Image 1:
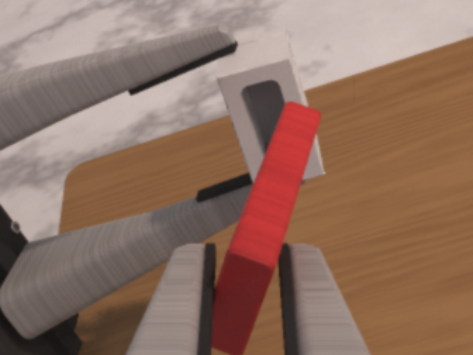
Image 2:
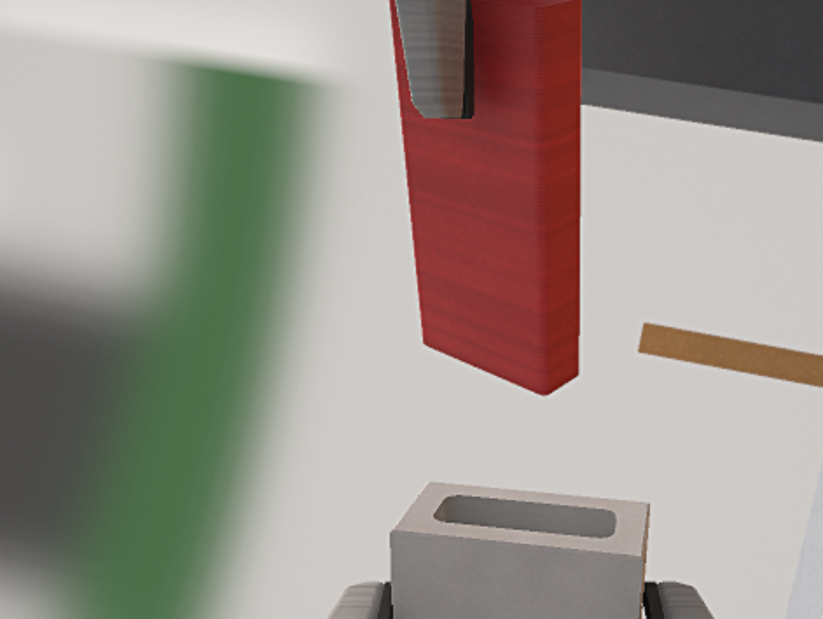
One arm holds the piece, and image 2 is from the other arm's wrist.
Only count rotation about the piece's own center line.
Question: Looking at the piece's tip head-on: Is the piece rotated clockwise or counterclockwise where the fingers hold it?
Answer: Counterclockwise
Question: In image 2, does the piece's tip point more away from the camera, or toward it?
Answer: Away
